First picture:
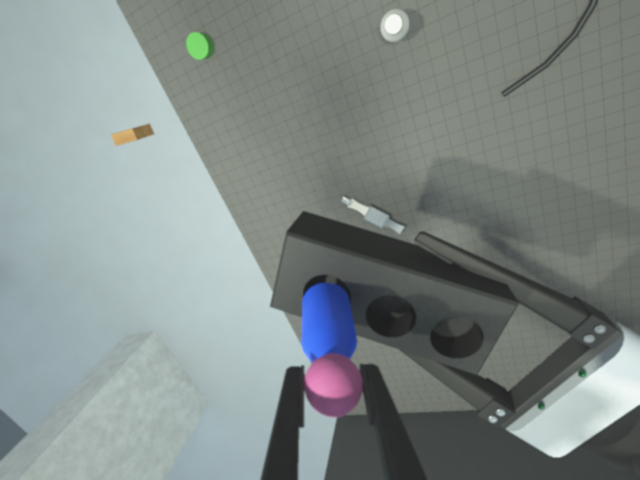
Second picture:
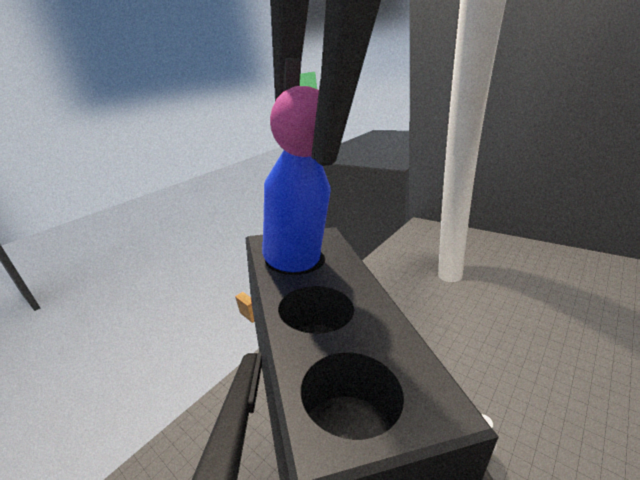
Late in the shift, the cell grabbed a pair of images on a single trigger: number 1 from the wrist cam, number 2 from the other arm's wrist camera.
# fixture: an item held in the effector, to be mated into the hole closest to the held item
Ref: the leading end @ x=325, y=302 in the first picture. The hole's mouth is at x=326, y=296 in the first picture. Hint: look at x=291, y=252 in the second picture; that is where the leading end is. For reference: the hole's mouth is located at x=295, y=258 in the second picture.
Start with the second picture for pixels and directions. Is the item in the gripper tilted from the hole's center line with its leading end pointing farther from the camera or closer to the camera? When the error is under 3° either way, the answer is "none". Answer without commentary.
farther
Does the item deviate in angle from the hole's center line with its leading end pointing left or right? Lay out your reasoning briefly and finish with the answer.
Leading end at x=291, y=252
50 mm back along its center line: x=300, y=155
If it were straight, that would be at x=289, y=146
The difference has a component of 11.2 px right
At about 2.49 px/mm, that's 11.2 / 2.49 = 4.5 mm
Its back end leans asin(4.5 / 50) = 5° that way, so its leading end points left
Answer: left
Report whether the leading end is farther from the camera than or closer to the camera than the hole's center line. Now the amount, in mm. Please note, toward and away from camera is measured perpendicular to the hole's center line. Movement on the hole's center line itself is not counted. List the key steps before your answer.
The second picture: leading end at x=291, y=252, hole at x=295, y=258
The first picture: leading end at x=325, y=302, hole at x=326, y=296
Let g be the gap along the axis, d the offset away from the second picture's camera, and s the offset to the right in the second picture
s ≈ -1.7 mm
In the second picture it looks 2.9 mm out along the axis: 0.87 g + 0.49 d = 2.9
In the first picture it looks 0.7 mm across the axis (right is positive): -0.99 d + 0.17 s = 0.7
Solving: g = 3.9 mm, d = -1.0 mm
Answer: 1.0 mm closer
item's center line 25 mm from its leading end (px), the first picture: x=328, y=328
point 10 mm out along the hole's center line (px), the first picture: x=323, y=305
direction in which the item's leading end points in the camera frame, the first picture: [-0.03, -0.38, 0.93]
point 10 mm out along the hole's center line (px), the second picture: x=294, y=240
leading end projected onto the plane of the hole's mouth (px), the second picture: x=291, y=259
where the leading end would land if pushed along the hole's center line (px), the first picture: x=326, y=299
